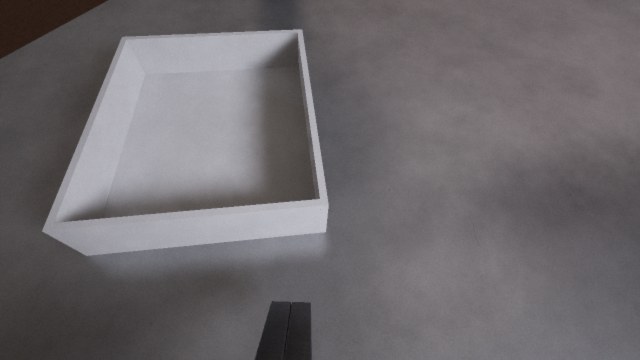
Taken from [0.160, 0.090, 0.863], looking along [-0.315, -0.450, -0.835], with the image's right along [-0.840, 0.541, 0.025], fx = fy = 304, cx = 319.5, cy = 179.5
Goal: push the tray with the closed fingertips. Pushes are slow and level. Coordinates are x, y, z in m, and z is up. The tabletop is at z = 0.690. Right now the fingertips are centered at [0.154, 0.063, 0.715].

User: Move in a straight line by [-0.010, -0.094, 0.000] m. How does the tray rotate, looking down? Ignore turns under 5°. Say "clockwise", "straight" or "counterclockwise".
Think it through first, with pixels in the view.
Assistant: The push goes from [291, 311] to [227, 160].
In the view, it goes mostly up.
The center of mass is at [215, 130]. Projected to the push's height, it's at [209, 115].
The push's line passes through the center of mass.
Pushing up, through the center of mass, slides it with almost no turn.
Answer: straight

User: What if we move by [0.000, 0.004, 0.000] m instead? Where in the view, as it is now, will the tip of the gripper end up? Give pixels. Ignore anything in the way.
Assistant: [295, 320]

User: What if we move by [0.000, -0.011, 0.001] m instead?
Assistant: [278, 290]

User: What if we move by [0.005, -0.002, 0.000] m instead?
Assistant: [280, 314]

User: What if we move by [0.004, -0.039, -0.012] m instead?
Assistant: [250, 253]

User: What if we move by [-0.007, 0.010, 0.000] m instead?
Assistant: [316, 322]

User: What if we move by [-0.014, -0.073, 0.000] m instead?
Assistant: [248, 181]

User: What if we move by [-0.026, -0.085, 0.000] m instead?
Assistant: [257, 159]
